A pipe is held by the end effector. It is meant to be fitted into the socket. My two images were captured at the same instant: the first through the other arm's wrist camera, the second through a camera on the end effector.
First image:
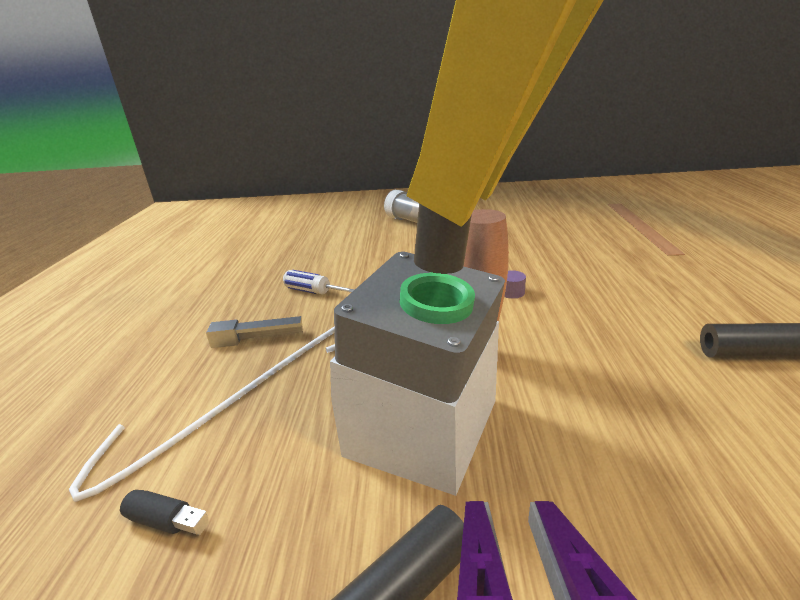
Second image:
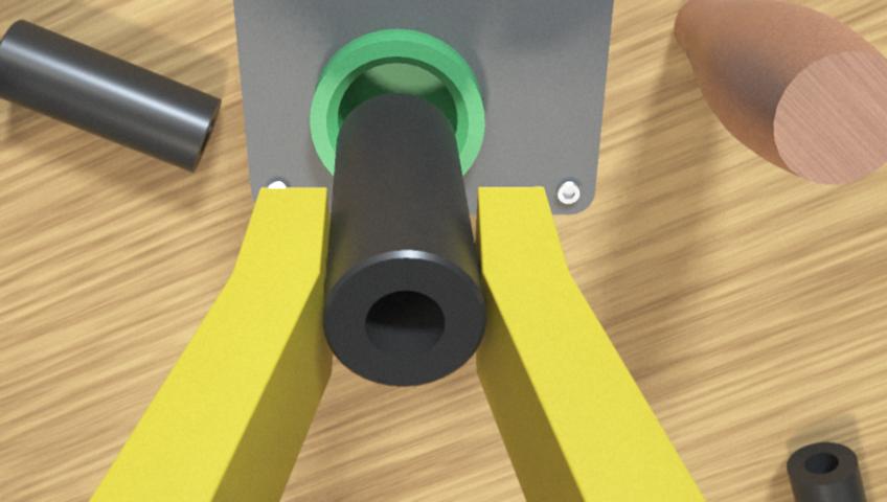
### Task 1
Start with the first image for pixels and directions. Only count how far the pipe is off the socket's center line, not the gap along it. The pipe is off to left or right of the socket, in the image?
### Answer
Left
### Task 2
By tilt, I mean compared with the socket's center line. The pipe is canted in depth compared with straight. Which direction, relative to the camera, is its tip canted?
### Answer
Toward the camera
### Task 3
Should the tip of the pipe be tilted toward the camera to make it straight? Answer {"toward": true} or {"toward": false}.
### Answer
{"toward": false}
